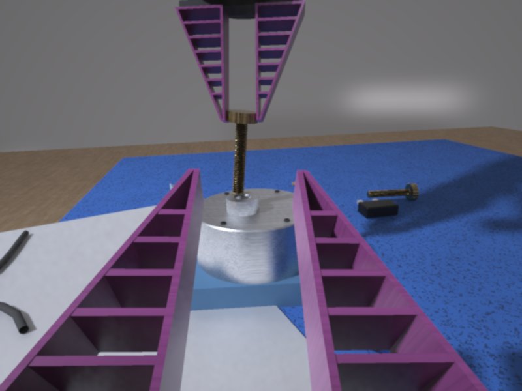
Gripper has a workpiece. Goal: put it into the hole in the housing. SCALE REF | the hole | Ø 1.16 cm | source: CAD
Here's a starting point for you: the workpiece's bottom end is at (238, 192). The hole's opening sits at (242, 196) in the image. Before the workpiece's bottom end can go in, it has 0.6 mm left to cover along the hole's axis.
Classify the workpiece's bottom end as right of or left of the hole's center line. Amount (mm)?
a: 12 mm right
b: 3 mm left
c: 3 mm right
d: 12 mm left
b
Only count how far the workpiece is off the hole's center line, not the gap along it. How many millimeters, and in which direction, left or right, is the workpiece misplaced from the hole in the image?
3 mm, left
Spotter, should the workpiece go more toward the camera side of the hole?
Yes
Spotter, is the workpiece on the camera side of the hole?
No
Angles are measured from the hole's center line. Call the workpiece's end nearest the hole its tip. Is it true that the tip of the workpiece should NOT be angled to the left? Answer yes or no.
yes
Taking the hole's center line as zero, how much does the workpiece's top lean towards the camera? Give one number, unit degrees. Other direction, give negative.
1
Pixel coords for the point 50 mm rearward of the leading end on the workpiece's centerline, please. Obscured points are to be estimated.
(241, 131)
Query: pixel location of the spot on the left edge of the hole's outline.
(235, 197)
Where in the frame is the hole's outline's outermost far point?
(242, 194)
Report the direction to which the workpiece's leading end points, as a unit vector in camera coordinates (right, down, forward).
[-0.08, 0.94, 0.34]
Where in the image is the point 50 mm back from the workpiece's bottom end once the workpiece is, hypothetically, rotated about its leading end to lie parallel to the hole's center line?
(234, 131)
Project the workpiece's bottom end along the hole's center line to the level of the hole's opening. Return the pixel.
(238, 193)
